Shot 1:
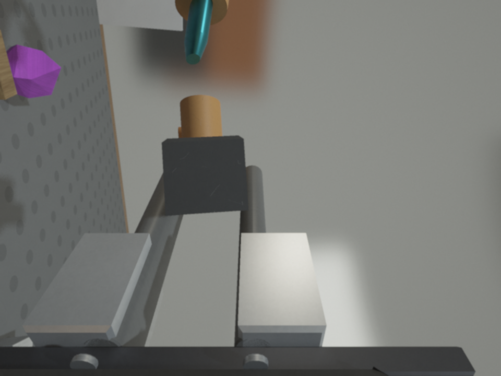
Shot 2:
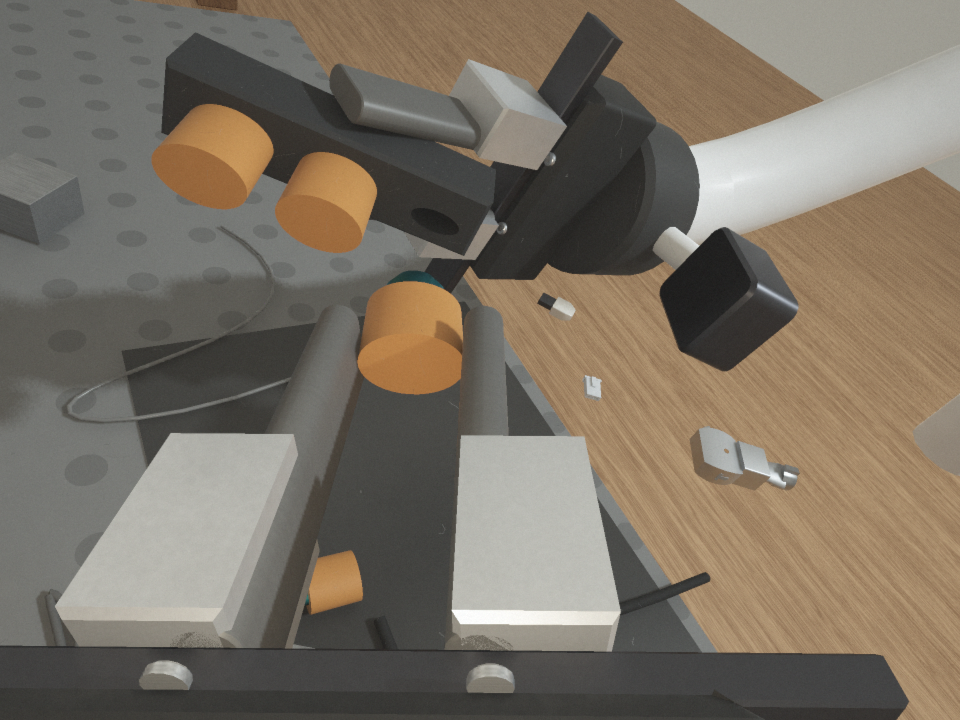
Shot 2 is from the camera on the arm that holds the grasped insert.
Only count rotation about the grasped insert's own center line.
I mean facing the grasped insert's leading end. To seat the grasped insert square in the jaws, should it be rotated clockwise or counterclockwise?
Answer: clockwise
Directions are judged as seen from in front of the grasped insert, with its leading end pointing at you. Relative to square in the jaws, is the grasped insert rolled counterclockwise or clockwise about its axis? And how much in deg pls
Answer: counterclockwise, 8°
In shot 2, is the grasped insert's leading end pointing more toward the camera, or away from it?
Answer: away
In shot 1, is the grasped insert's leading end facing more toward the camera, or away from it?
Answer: toward
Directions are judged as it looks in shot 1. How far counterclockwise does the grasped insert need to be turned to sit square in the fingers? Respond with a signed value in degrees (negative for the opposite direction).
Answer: -8
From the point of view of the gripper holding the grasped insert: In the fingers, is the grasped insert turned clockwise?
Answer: yes
